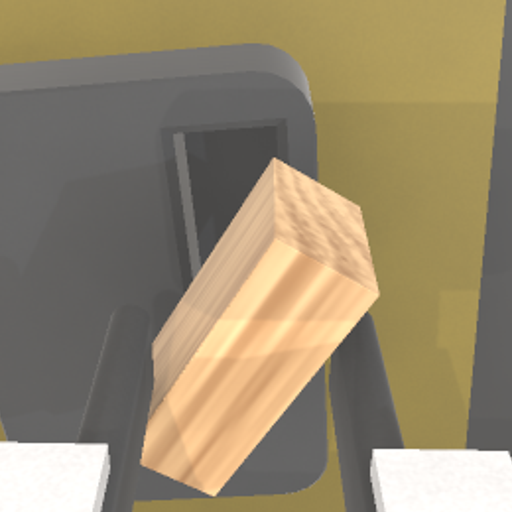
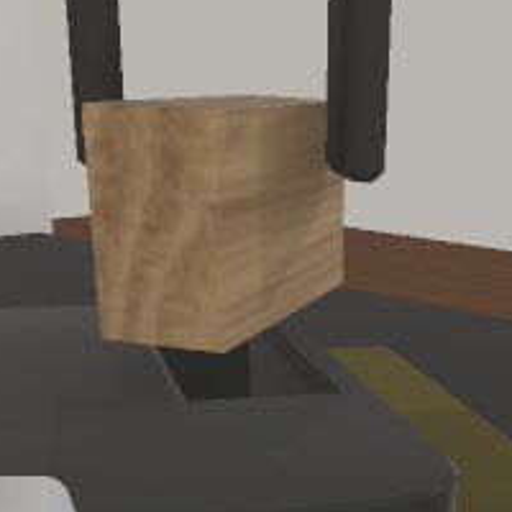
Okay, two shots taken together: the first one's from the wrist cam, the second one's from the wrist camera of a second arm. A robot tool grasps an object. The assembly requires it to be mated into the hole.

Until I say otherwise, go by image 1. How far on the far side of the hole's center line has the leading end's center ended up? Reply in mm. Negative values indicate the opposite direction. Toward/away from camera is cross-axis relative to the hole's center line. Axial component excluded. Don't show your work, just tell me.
2.4
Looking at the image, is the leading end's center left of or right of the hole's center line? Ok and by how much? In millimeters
right, 2.1 mm
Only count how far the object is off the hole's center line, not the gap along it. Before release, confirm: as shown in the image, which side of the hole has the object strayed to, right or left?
Right
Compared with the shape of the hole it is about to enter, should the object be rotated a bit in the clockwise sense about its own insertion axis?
No
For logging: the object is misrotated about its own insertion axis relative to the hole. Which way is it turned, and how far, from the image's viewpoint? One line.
clockwise 35 degrees
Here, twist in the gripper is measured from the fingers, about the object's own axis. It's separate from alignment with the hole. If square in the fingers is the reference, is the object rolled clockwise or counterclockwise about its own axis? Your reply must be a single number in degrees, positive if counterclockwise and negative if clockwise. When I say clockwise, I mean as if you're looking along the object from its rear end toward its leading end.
-30
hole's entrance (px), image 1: (236, 256)
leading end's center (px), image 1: (245, 285)
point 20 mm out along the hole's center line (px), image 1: (233, 308)
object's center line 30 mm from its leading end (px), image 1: (241, 378)
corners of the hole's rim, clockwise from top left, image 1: (171, 137), (276, 129), (290, 358), (203, 363)
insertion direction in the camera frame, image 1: [0.02, -0.55, 0.84]
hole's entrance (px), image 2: (224, 348)
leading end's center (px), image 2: (237, 307)
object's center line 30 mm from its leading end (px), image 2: (231, 110)
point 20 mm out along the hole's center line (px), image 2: (221, 225)
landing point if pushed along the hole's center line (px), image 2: (238, 351)
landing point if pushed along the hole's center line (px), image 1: (246, 267)
